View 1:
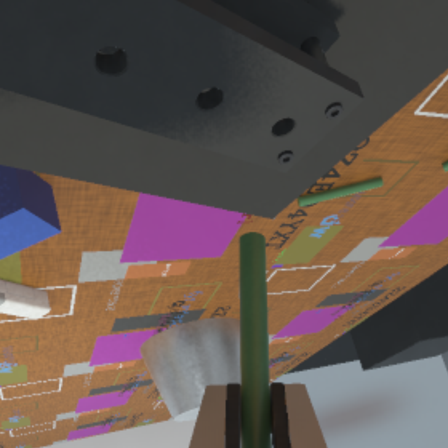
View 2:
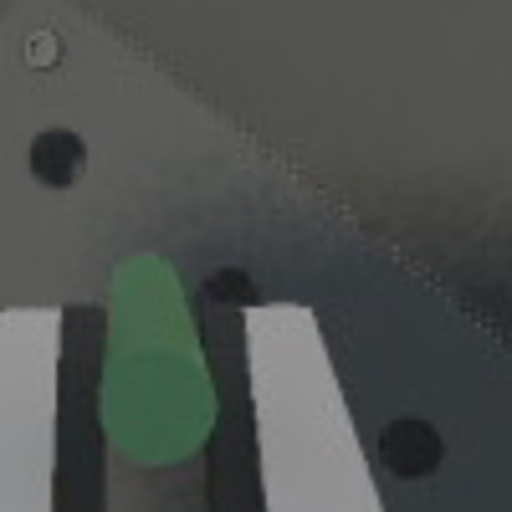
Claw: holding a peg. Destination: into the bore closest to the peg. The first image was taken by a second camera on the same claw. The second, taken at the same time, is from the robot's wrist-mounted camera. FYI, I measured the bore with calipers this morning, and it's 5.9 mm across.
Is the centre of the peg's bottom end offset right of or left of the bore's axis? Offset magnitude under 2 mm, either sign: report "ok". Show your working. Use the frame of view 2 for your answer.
Tip at (145, 288), bore at (228, 299)
Gap along the axis ≈ 32.8 mm
Pushed straight in, it lands at (228, 285)
Its miss has a component of 0.1 px left
Scale that way ≈ 10.12 px/mm
Offset = 0.1 / 10.12 = 0.0 mm
So: ok
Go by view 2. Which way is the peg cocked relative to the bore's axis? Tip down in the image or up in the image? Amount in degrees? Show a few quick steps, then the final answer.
Tip at (145, 288)
30 mm back along its center line: (151, 344)
If it were straight, that would be at (19, 293)
The difference has a component of 51.2 px down in the image
At about 17.23 px/mm, that's 51.2 / 17.23 = 3.0 mm
Its back end leans asin(3.0 / 30) = 6° that way, so its tip points up in the image
So: 6° up
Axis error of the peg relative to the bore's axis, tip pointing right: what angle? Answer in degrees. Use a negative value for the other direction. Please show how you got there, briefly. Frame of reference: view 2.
Tip at (145, 288)
30 mm back along its center line: (151, 344)
If it were straight, that would be at (19, 293)
The difference has a component of 126.7 px right
At about 16.54 px/mm, that's 126.7 / 16.54 = 7.7 mm
Its back end leans asin(7.7 / 30) = 15° that way, so its tip points left
So: -15
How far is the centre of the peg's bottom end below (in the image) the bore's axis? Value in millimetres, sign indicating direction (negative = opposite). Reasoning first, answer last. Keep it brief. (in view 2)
Tip at (145, 288), bore at (228, 299)
Gap along the axis ≈ 32.8 mm
Pushed straight in, it lands at (228, 285)
Its miss has a component of 13.9 px up in the image
Scale that way ≈ 10.3 px/mm
Offset = 13.9 / 10.3 = 1.3 mm
So: -1.3
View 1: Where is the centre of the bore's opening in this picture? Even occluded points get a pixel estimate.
(210, 99)
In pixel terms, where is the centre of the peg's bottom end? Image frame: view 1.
(252, 239)
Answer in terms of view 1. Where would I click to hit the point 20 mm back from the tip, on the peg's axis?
(254, 331)
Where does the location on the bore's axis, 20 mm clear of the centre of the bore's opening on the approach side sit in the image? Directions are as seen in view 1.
(235, 181)
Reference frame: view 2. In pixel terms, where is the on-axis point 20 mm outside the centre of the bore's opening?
(182, 303)
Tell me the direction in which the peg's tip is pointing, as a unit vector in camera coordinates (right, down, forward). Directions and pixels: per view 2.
[-0.01, -0.09, 1.00]
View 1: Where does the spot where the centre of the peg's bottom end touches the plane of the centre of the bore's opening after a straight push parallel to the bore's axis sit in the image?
(210, 104)
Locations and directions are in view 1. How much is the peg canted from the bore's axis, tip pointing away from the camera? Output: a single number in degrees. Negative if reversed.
8
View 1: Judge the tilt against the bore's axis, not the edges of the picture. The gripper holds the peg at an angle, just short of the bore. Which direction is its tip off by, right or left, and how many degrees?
Right, 14 degrees
